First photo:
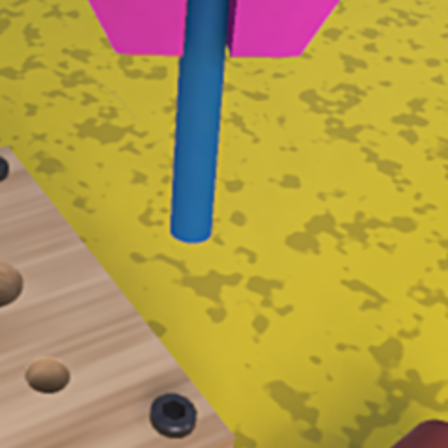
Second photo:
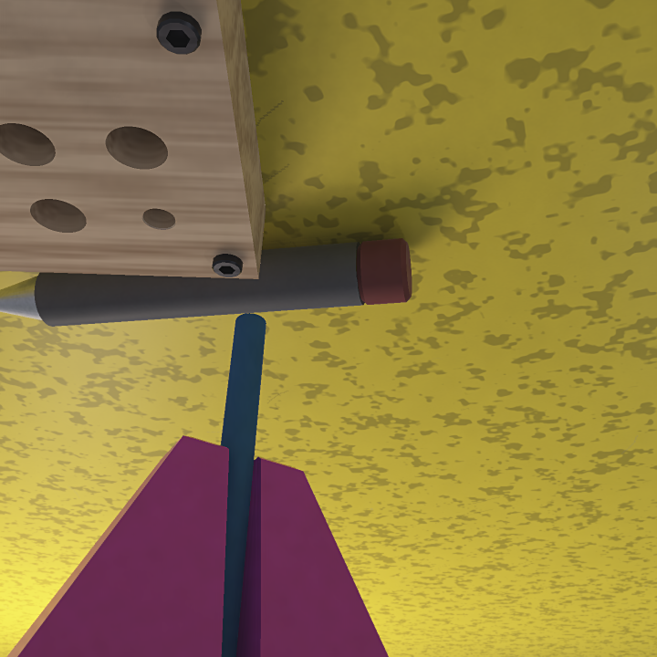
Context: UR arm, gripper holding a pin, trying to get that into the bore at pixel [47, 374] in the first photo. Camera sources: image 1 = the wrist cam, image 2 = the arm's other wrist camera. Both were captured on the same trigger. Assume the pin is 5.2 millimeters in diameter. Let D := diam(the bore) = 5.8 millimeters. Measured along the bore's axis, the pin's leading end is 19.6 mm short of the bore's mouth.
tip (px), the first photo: (190, 231)
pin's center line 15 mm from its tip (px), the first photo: (197, 124)
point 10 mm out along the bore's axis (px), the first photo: (50, 320)
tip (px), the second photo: (250, 322)
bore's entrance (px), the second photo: (159, 219)
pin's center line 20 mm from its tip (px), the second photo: (240, 425)
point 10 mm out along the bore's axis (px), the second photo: (150, 265)
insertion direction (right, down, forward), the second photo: [0.04, -0.87, 0.49]
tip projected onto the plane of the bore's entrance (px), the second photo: (260, 229)
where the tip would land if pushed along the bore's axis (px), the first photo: (173, 340)
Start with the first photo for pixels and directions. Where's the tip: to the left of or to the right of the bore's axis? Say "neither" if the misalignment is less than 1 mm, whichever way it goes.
right
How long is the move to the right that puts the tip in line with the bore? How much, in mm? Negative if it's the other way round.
-16.0
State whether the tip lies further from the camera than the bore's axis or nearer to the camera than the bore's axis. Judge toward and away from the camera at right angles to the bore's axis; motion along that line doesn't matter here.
further
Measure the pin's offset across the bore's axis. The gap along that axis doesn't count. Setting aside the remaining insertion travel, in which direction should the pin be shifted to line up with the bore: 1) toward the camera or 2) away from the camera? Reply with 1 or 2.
1
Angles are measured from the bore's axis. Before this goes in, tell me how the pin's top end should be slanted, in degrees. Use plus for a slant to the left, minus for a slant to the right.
-3°
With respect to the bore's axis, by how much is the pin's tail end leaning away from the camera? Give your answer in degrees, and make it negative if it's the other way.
7
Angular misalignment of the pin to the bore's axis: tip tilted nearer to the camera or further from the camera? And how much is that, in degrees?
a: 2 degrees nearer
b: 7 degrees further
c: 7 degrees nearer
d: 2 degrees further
c
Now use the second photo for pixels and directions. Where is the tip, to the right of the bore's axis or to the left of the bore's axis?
right
